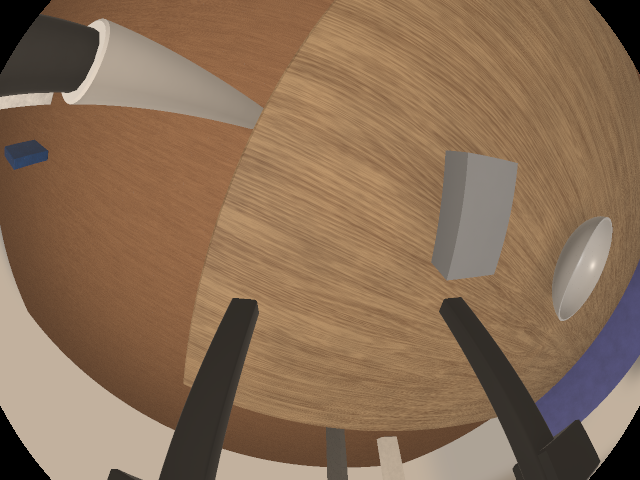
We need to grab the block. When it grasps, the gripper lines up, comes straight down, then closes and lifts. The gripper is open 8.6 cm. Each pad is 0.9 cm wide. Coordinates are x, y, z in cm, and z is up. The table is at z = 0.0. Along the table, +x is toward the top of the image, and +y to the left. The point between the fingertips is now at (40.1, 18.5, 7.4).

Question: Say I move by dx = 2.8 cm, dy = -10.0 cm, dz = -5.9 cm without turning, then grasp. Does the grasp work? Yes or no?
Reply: Yes
